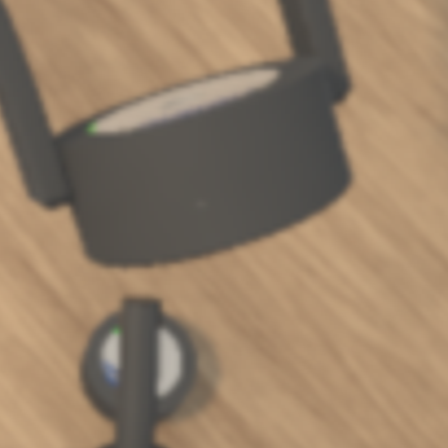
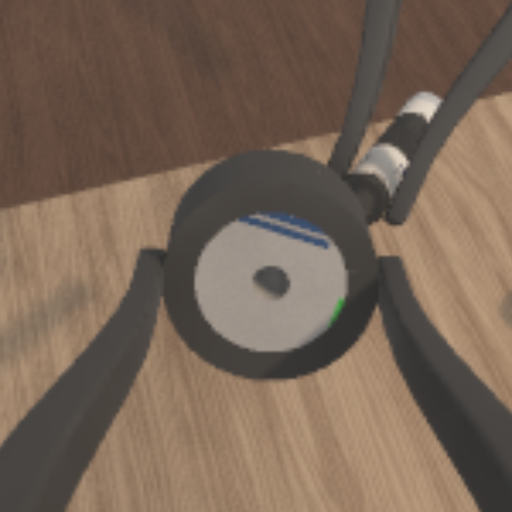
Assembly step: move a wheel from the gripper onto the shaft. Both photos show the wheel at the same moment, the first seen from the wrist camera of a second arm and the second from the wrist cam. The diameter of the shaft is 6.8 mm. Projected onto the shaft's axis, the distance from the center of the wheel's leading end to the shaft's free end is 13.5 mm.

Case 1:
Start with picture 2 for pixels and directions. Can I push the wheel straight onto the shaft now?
Not yet. Swing the wheel's back end 20° to the left and 2° toward the top of the picture, pivoting on its leading end. Move the wheel 11.7 mm to the right and 2.2 mm toward the bottom of the picture. Then push it straight on.
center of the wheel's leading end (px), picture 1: (218, 217)
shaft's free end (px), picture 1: (141, 299)
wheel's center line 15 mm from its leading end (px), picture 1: (191, 128)
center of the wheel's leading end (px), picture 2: (269, 242)
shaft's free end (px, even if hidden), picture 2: (335, 236)
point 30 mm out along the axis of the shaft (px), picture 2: (297, 290)
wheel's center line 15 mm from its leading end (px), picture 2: (270, 273)
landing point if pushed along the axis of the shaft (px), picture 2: (287, 221)
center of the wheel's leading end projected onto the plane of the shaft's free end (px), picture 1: (214, 300)
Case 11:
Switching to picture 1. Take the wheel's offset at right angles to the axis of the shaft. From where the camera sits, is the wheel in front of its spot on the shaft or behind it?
behind
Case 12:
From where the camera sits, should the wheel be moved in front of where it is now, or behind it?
in front
